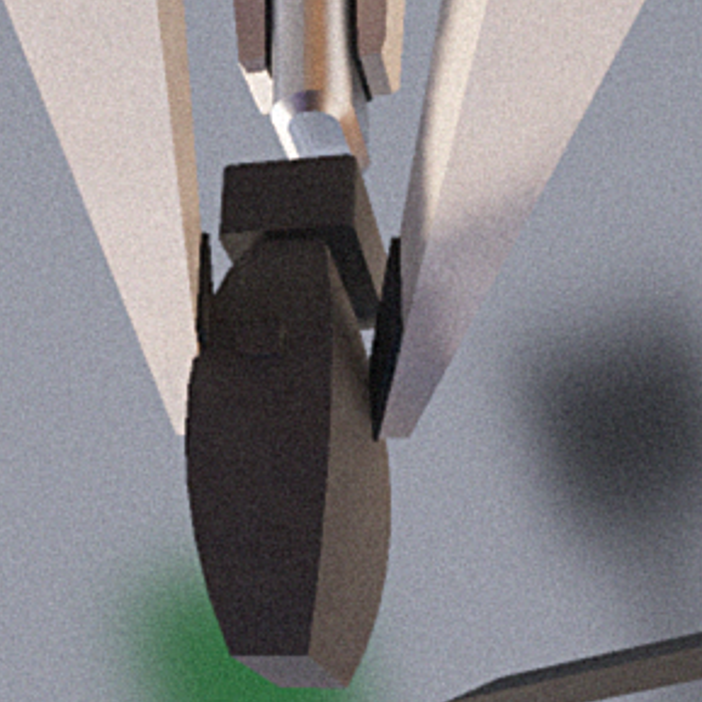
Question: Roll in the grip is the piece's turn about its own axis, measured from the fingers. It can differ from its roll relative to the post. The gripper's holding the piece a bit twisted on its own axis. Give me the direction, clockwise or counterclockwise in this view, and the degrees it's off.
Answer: Counterclockwise, 14°
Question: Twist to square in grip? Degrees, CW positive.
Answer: +14°
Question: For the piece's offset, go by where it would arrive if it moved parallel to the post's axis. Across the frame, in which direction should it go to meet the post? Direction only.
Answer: right
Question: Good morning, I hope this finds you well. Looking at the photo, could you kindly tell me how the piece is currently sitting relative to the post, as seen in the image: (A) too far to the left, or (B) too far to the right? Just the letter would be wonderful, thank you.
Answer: A
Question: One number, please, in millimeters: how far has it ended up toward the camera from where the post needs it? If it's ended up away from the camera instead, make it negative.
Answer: +7.4 mm
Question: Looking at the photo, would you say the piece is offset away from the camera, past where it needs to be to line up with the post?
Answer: No
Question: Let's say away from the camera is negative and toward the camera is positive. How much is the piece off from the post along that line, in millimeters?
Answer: +7.4 mm
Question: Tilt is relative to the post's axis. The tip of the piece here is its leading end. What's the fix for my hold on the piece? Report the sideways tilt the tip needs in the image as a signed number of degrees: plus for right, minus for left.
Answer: -3°
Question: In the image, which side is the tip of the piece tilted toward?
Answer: Right
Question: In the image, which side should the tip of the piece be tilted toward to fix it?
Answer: Left
